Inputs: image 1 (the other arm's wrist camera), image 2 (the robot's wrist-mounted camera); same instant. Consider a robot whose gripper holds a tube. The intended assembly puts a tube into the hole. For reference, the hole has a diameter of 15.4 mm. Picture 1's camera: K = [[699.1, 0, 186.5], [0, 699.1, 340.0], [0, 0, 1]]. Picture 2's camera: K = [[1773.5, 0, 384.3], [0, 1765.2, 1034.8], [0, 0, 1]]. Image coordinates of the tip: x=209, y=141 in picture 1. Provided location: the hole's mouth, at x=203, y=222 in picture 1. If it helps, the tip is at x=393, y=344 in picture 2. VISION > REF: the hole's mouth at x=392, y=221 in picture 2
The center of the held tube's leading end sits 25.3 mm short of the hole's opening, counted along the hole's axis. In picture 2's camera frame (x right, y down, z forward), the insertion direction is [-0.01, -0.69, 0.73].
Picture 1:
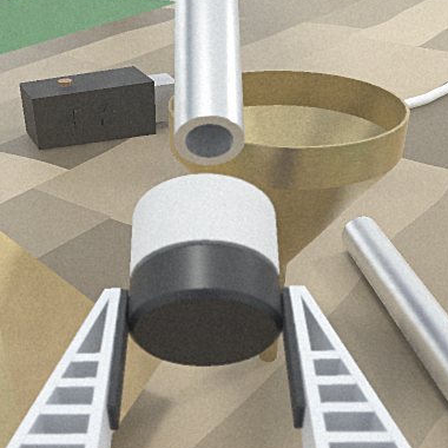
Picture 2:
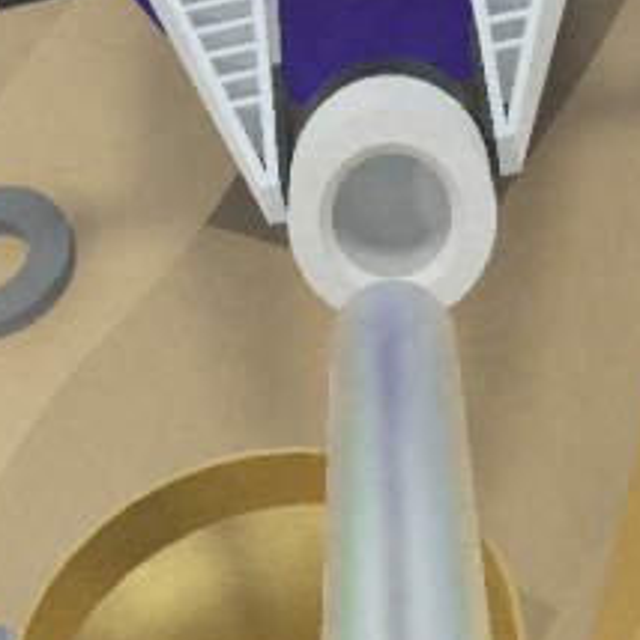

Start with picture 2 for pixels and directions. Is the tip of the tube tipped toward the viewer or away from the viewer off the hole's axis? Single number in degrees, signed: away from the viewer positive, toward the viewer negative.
2
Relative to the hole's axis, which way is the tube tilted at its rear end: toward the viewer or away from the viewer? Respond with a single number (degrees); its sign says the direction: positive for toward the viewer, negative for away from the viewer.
2
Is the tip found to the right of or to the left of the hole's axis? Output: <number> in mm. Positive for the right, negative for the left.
-0.6
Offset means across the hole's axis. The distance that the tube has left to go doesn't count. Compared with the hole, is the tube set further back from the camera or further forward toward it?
Further back
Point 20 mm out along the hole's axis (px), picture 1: x=203, y=142
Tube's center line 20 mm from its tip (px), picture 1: x=207, y=72
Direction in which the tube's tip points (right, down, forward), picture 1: [0.00, 0.90, -0.44]
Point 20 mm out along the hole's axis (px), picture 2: x=395, y=280
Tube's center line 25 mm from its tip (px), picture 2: x=397, y=429
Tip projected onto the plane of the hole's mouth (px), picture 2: x=389, y=265
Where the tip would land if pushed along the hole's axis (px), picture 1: x=210, y=239
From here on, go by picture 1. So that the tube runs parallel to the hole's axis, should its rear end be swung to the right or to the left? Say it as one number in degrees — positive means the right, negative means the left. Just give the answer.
0
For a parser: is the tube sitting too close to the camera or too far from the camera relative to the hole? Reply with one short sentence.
It is too far from the camera.
